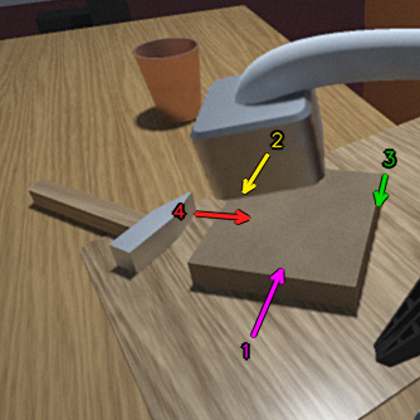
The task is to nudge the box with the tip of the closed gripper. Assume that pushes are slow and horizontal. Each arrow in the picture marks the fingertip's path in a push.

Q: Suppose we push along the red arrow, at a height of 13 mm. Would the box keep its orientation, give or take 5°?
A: Yes.
